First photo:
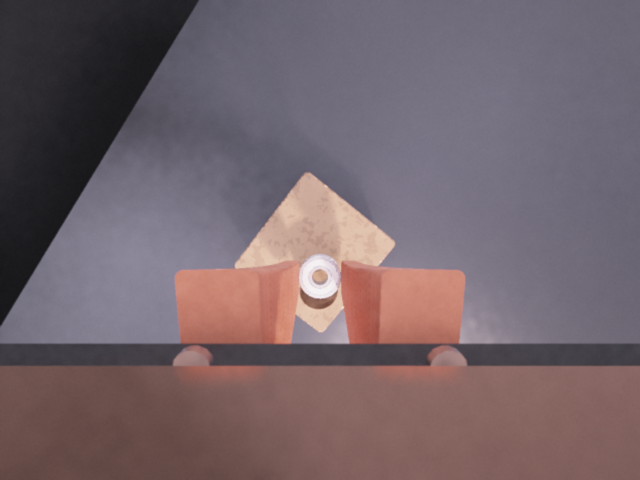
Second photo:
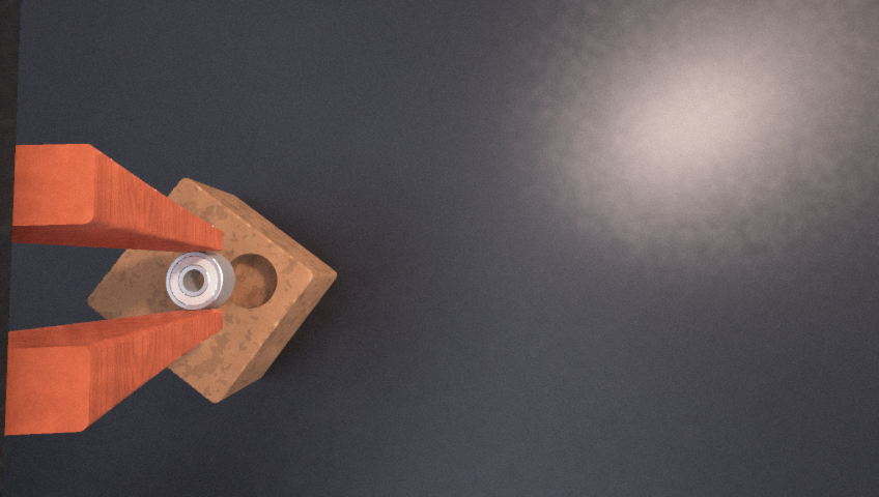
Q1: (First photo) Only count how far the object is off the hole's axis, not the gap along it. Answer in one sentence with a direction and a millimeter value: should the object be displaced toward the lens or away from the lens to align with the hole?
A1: It should be displaced 10.4 mm away from the lens.

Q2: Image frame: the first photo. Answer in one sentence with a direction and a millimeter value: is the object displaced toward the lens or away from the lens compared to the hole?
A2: It is displaced 10.4 mm toward the lens.

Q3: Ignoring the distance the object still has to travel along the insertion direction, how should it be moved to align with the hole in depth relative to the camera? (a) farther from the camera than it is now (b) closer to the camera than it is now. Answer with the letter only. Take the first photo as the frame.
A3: a
